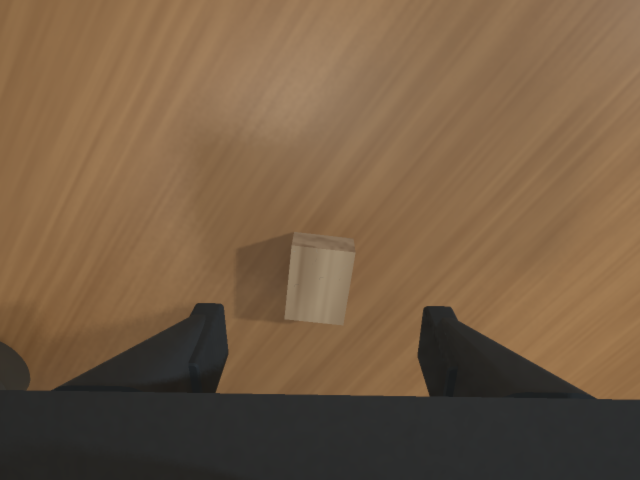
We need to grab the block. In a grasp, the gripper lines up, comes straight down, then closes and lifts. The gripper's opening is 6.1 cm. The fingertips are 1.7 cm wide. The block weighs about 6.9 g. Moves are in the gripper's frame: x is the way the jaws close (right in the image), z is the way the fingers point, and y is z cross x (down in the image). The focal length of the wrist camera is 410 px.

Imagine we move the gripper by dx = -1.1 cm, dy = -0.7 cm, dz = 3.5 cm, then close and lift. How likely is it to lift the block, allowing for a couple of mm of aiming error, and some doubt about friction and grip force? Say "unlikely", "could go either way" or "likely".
could go either way

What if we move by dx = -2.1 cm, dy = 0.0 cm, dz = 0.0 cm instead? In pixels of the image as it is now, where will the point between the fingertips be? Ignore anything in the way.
(256, 330)

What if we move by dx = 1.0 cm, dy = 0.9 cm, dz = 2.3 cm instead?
(349, 314)
